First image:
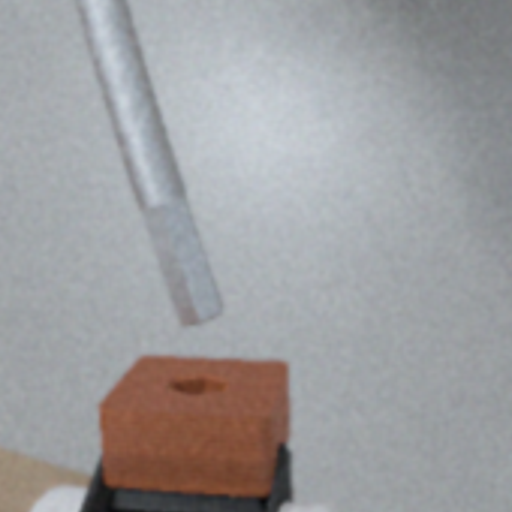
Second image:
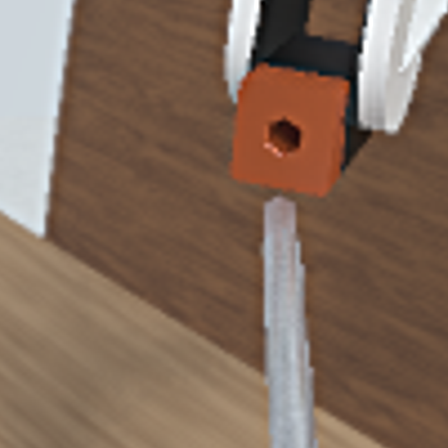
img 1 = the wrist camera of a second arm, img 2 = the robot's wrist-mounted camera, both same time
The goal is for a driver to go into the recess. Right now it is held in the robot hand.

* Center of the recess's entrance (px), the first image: (198, 383)

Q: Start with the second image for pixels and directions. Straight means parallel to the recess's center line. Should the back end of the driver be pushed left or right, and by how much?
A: Left, 17.4°

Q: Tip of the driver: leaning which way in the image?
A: Left

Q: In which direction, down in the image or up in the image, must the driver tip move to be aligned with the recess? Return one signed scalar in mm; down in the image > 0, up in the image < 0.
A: -8

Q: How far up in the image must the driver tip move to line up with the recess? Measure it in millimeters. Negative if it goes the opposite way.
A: 8
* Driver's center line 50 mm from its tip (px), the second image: (293, 433)
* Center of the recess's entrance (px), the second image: (283, 137)

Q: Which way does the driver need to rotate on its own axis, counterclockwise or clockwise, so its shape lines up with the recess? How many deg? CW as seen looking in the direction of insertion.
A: Hard to tell from this view: somewhere between 24.0 degrees clockwise and 7.0 degrees counterclockwise. A closer look or another angle would help.
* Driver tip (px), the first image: (203, 318)

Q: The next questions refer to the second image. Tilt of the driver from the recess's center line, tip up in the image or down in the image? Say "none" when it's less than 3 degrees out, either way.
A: Up

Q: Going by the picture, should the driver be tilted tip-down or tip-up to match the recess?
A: tip-down
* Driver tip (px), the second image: (279, 210)
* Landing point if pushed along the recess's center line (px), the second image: (286, 202)
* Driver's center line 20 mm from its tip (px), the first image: (125, 83)
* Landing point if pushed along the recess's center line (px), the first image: (204, 351)
